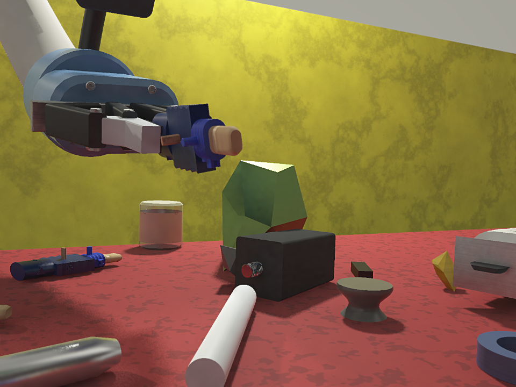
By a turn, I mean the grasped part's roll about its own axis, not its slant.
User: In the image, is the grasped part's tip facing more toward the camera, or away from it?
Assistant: toward

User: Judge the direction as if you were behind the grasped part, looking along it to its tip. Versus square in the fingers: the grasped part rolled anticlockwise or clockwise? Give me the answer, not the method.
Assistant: clockwise

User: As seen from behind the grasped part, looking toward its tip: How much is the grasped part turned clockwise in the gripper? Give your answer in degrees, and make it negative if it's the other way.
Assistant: 8
